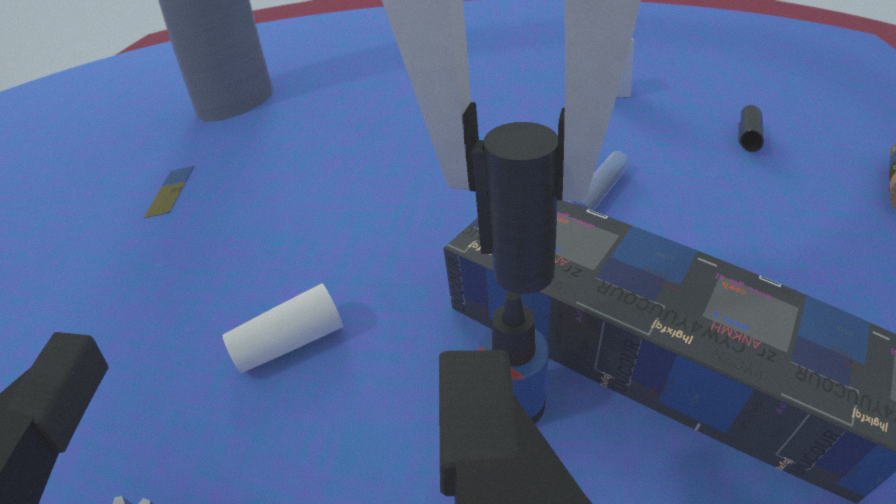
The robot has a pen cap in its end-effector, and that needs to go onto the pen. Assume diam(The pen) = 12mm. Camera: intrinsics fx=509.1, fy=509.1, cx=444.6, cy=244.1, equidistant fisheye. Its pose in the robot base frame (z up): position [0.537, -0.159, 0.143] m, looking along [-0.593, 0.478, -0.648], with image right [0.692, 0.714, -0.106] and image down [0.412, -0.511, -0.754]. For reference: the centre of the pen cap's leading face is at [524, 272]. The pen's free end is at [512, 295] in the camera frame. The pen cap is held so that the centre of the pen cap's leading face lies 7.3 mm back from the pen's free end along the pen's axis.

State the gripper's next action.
Shift the pen cap 3 mm left. Then push it straight on.
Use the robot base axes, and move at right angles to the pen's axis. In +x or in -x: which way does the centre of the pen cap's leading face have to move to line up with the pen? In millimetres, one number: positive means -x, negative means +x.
2
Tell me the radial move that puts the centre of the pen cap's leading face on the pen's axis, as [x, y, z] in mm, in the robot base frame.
[-1.8, -2.1, 0.0]
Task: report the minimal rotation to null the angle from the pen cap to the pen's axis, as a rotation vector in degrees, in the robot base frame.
[-1, -1, 0]
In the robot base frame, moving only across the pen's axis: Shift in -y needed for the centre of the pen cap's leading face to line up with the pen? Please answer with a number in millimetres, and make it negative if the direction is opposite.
2
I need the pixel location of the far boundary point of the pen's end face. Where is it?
[512, 289]
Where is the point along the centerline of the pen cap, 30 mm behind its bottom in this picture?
[522, 164]
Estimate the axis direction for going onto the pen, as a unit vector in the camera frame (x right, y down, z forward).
[0.11, 0.75, 0.65]
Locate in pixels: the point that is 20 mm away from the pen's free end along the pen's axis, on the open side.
[511, 231]
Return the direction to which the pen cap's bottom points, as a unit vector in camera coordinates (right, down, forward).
[0.11, 0.74, 0.66]
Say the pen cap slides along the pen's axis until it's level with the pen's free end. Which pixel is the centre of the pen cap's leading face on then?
[524, 293]
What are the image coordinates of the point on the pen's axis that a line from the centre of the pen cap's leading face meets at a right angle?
[512, 273]
